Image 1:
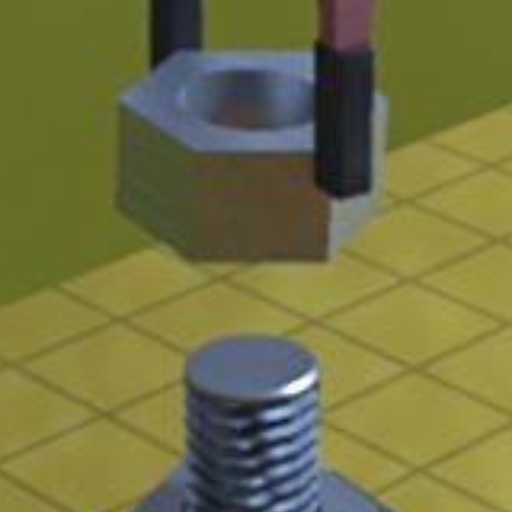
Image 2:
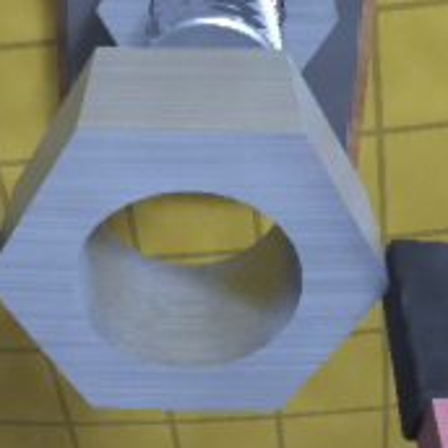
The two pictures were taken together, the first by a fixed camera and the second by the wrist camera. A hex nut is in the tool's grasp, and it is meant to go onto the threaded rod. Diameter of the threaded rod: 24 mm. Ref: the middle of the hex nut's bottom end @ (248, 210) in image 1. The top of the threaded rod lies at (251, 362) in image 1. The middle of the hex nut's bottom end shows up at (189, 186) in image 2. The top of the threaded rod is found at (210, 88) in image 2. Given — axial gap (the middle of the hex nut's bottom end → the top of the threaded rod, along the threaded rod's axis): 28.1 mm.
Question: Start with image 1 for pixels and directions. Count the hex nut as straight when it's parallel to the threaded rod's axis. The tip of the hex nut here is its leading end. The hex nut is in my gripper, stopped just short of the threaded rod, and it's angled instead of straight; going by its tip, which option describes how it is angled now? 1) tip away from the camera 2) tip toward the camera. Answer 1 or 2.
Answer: 1

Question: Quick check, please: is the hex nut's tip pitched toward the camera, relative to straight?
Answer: No

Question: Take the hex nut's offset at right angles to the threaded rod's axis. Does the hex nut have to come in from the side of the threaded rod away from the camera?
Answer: Yes

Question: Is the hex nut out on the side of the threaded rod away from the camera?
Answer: Yes

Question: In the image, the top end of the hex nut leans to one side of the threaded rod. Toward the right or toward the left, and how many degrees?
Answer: Toward the right, 3°

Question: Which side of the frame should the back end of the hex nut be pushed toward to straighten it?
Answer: Left
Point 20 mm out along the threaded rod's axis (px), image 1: (251, 257)
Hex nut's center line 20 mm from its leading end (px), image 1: (253, 101)
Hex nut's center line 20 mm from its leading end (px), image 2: (187, 284)
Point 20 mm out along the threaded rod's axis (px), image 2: (203, 156)
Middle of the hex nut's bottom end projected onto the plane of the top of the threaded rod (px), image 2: (201, 86)
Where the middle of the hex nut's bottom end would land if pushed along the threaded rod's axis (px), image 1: (249, 359)

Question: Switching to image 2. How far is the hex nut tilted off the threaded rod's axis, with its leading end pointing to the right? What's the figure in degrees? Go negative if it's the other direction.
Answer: -3

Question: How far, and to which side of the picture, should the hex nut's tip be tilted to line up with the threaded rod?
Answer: 3° to the right
